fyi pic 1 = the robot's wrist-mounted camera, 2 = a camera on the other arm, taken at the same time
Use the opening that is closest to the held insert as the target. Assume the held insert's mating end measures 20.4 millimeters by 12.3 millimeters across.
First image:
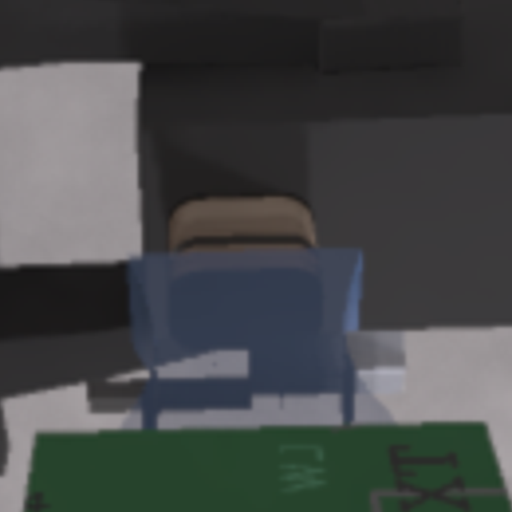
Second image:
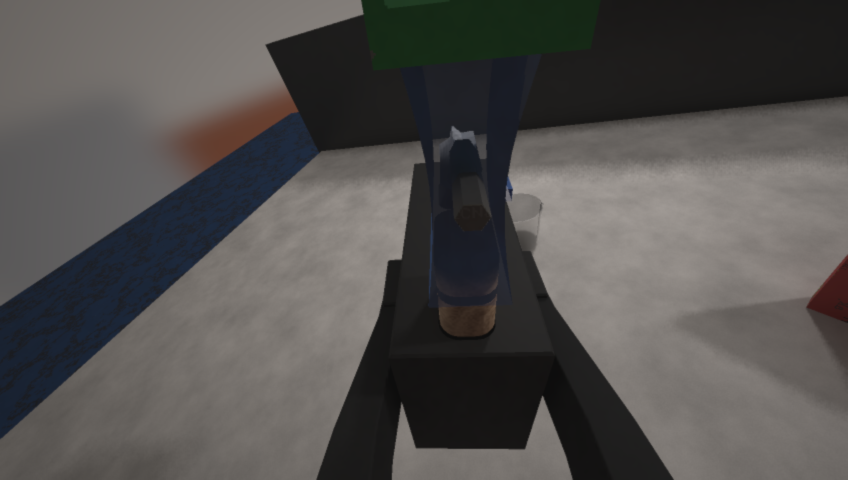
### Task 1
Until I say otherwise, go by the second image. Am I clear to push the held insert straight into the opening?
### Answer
Yes. It's lined up and straight, so guide it straight in.
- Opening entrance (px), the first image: (240, 235)
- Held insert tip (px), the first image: (239, 236)
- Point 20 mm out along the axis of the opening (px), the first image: (245, 309)
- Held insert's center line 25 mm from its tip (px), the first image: (246, 330)
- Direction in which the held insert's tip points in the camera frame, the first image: [0.03, -0.63, 0.77]
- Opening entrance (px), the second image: (465, 302)
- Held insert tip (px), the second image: (465, 301)
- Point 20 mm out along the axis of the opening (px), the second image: (464, 238)
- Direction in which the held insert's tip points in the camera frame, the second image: [0.09, 0.77, 0.63]
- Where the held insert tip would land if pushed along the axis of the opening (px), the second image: (465, 302)
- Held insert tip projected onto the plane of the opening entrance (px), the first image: (239, 235)

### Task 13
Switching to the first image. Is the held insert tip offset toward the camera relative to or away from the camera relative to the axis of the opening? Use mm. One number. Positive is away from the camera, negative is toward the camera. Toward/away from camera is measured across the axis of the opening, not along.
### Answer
0.0

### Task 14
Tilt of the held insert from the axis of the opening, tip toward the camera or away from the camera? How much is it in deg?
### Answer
0°
